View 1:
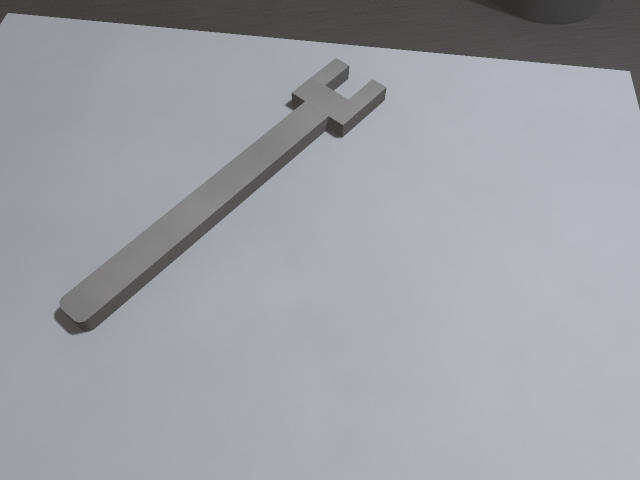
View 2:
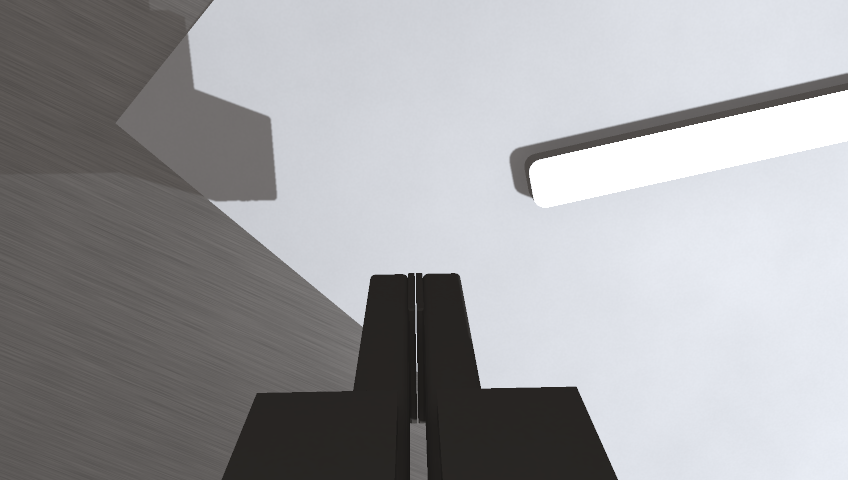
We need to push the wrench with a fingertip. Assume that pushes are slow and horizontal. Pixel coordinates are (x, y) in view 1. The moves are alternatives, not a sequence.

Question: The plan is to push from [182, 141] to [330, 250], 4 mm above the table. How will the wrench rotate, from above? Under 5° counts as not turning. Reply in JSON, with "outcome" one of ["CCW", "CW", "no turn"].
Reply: {"outcome": "CCW"}

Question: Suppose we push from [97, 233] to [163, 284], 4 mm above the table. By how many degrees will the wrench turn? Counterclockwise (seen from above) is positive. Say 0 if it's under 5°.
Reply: 18

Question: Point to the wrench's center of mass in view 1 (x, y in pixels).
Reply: [249, 170]

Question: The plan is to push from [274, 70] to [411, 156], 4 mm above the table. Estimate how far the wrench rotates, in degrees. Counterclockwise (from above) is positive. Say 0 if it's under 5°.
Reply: -41

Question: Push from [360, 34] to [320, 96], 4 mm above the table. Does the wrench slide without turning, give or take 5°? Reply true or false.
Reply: true

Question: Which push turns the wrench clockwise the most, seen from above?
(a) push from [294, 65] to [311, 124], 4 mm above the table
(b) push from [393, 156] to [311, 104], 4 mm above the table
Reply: (a)

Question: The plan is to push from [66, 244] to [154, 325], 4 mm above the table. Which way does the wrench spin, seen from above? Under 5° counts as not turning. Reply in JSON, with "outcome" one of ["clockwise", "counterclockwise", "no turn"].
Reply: {"outcome": "counterclockwise"}
